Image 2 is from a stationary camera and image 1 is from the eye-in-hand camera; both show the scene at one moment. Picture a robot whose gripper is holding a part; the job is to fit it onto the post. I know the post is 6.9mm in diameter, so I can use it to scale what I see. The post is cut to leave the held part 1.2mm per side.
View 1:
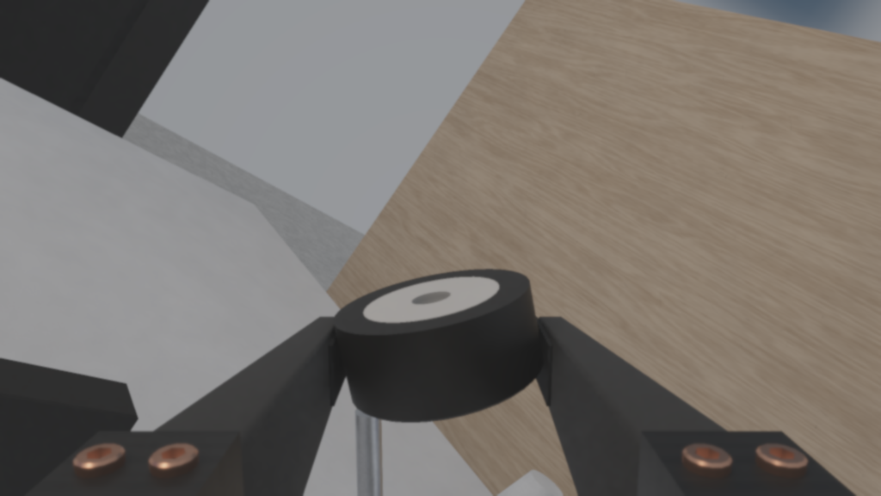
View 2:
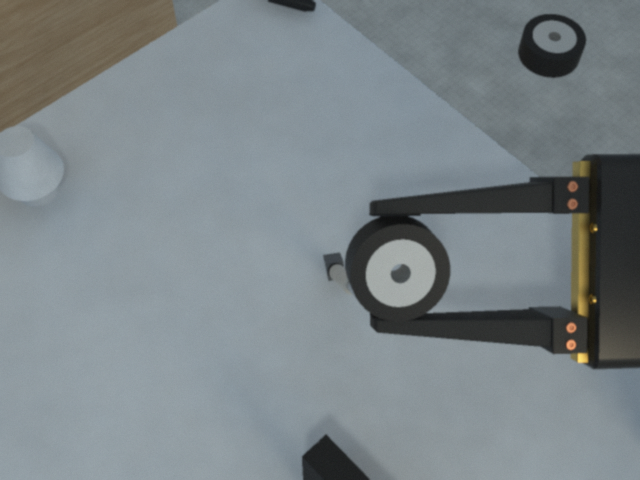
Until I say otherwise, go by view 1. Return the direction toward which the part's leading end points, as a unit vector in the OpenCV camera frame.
[0.19, 0.96, 0.19]

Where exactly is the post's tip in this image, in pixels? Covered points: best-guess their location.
[368, 411]

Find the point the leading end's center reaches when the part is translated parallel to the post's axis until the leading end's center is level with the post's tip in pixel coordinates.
[447, 429]

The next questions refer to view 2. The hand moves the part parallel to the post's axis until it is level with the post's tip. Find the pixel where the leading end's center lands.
[387, 258]

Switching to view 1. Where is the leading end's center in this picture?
[447, 376]

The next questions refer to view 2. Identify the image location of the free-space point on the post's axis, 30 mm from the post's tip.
[378, 309]

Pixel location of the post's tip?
[367, 299]

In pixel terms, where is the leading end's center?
[392, 261]

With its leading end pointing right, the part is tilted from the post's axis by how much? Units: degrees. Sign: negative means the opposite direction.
0

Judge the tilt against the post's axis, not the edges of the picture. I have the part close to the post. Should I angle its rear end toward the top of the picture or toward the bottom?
Top

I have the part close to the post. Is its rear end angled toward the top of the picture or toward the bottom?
Bottom

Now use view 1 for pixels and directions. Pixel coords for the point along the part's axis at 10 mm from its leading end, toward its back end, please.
[439, 337]

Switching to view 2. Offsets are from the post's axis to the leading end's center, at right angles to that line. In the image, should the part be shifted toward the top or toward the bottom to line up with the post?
Toward the bottom

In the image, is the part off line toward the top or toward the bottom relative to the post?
Toward the top

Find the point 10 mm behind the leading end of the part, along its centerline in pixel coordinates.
[396, 267]

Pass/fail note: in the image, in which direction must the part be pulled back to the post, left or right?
Left

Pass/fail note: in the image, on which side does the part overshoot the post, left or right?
Right
